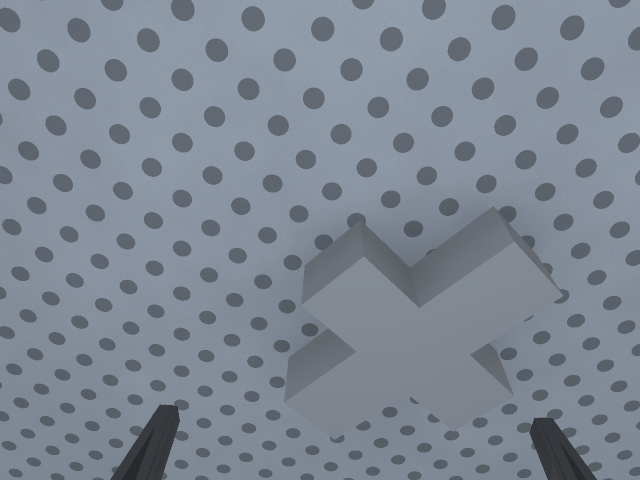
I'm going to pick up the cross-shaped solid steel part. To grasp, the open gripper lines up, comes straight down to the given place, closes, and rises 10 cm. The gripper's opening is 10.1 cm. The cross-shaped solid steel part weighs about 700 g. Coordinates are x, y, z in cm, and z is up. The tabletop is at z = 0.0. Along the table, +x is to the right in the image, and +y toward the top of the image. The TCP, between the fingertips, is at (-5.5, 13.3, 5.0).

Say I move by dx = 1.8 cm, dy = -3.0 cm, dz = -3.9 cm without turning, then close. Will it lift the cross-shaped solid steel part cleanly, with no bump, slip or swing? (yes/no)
no
